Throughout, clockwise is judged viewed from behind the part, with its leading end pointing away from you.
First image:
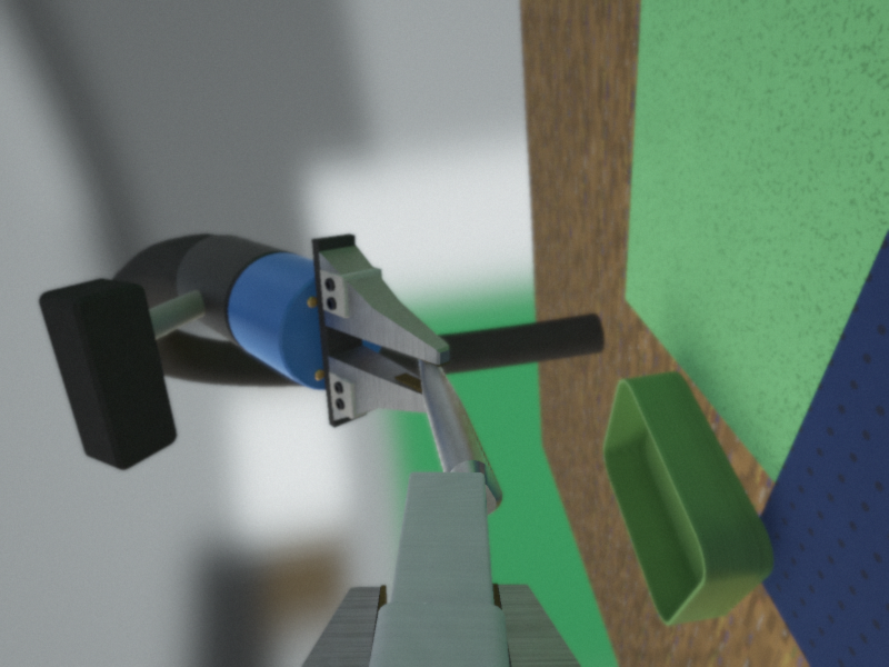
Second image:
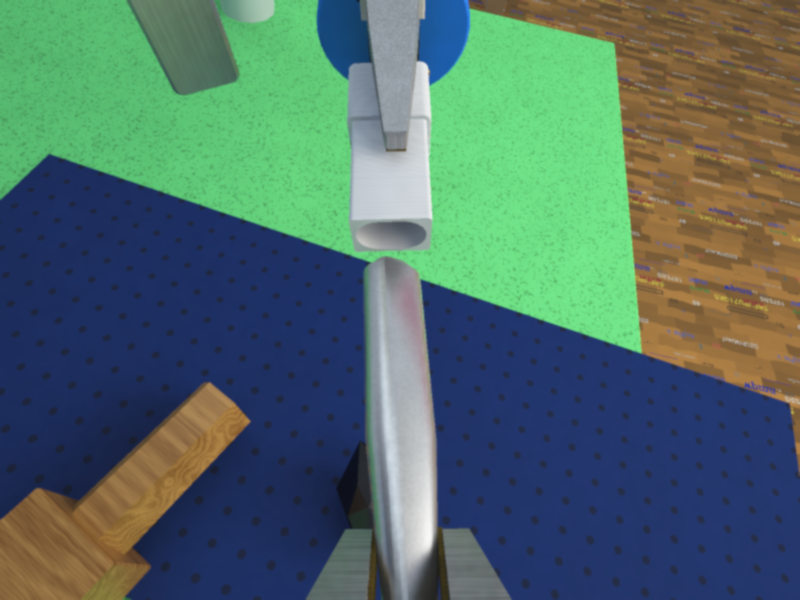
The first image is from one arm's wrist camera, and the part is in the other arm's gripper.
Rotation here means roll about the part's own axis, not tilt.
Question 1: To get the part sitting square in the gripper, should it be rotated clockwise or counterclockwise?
Counterclockwise
